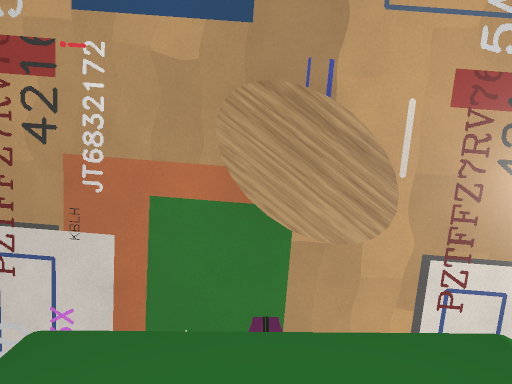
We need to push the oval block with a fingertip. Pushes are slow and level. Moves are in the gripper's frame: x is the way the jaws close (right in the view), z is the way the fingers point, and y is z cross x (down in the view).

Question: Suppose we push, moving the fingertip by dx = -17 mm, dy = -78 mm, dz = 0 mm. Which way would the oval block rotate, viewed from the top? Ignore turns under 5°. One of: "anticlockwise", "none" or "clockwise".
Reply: clockwise
